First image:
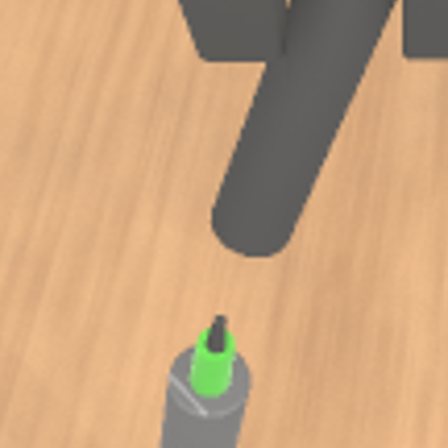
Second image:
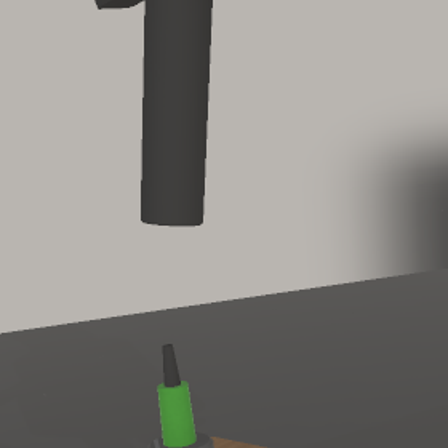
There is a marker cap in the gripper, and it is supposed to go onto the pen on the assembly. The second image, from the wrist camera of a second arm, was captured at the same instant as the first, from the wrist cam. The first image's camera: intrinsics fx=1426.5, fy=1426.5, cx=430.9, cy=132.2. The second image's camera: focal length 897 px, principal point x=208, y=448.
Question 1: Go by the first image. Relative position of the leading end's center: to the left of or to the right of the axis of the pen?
right
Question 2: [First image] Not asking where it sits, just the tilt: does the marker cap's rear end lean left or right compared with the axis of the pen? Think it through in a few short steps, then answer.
Leading end at x=251, y=224
30 mm back along its center line: x=311, y=77
If it were straight, that would be at x=277, y=88
The difference has a component of 31.5 px right
At about 8.56 px/mm, that's 31.5 / 8.56 = 3.7 mm
Its rear end leans asin(3.7 / 30) = 7° that way, so its leading end points left
Final answer: right
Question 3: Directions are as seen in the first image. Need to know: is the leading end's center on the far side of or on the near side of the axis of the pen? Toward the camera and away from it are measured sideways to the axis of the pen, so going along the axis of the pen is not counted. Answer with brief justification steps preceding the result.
The first image: leading end at x=251, y=224, pen at x=220, y=320
The second image: leading end at x=171, y=222, pen at x=167, y=345
Let g be the gap along the axis, d the offset away from the first image's camera, and s the offset to the right in the first image
s ≈ 1.7 mm
In the first image it looks 13.0 mm out along the axis: 0.48 g + 0.88 d - 0.01 s = 13.0
In the second image it looks 21.2 mm out along the axis: 0.98 g + 0.14 d - 0.15 s = 21.2
Solving: g = 21.5 mm, d = 3.1 mm
Final answer: far side
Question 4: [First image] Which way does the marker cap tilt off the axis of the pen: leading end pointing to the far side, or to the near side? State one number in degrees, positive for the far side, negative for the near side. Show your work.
Leading end at x=251, y=224
30 mm back along its center line: x=311, y=77
If it were straight, that would be at x=277, y=88
The difference has a component of 19.3 px to the far side
At about 6.69 px/mm, that's 19.3 / 6.69 = 2.9 mm
Its rear end leans asin(2.9 / 30) = 6° that way, so its leading end points to the near side
Final answer: -6
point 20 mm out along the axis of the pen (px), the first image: x=233, y=248
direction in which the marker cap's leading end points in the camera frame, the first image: [-0.33, 0.63, 0.71]
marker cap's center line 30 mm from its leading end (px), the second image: x=177, y=36
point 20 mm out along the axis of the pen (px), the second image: x=153, y=234
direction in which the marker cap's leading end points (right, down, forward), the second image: [-0.05, 0.94, 0.34]
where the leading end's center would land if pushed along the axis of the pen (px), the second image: x=186, y=342
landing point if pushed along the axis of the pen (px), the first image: x=235, y=303
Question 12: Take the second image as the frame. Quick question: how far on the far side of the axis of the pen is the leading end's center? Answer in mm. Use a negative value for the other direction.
+0.9
